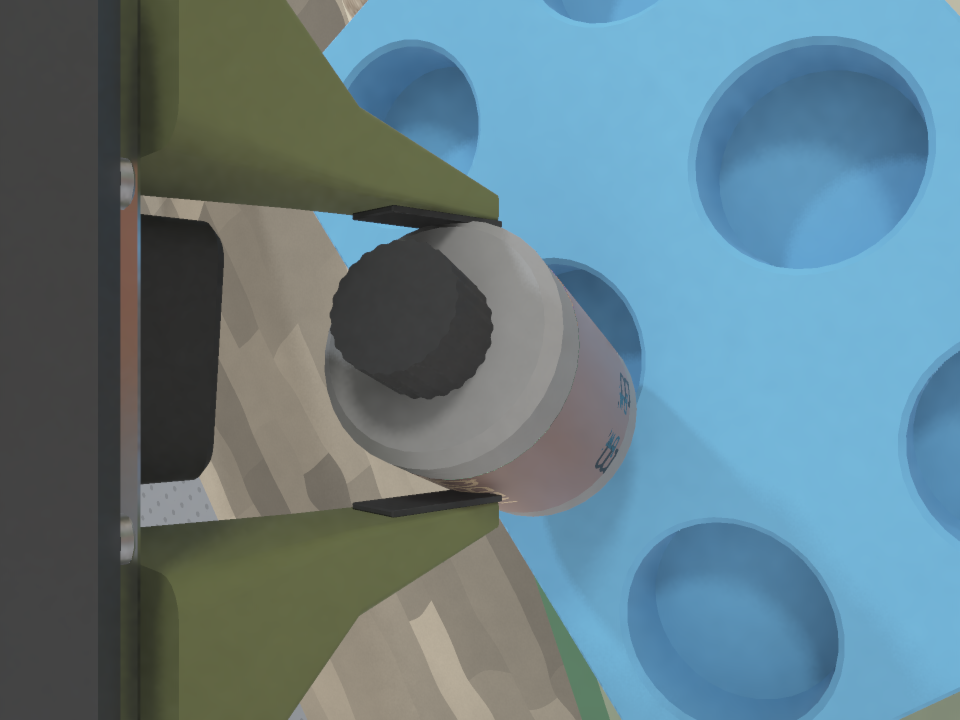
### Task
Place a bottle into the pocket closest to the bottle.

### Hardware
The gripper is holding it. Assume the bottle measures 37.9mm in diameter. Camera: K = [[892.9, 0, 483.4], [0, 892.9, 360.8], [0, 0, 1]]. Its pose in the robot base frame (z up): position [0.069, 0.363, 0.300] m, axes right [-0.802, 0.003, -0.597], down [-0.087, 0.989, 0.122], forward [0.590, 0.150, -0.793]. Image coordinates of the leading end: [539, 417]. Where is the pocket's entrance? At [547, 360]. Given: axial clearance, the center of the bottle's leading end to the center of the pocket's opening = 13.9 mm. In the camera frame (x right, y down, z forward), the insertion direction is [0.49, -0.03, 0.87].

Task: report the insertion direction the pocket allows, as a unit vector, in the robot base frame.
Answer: [0.13, 0.11, -0.99]
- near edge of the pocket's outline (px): [638, 347]
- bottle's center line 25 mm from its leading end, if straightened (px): [473, 429]
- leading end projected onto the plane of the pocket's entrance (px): [569, 411]
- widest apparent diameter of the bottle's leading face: 179 px
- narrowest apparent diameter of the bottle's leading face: 164 px
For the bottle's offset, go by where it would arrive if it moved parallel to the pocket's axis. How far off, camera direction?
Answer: 3 mm too close to the camera.
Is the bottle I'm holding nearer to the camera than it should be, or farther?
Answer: It's nearer than it should be.
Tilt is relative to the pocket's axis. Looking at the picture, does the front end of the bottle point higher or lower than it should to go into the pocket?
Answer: lower
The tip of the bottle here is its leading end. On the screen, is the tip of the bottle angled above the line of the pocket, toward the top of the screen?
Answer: No
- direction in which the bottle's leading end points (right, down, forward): [0.38, 0.30, 0.87]
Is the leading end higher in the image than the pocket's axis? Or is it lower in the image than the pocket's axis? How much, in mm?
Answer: 11 mm lower
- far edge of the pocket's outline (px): [465, 371]
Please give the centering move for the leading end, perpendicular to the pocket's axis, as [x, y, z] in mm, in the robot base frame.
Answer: [5.6, -10.1, -0.4]
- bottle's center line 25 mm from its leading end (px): [490, 379]
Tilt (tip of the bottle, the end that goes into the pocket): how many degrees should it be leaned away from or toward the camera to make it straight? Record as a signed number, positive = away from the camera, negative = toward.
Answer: -8.2°
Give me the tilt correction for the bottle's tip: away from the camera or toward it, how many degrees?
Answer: Toward the camera, 8.2°
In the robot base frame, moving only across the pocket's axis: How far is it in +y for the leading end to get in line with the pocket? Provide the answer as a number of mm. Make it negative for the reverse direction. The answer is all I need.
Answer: -10
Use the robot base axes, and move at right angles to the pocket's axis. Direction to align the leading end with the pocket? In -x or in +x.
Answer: +x
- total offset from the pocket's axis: 12 mm
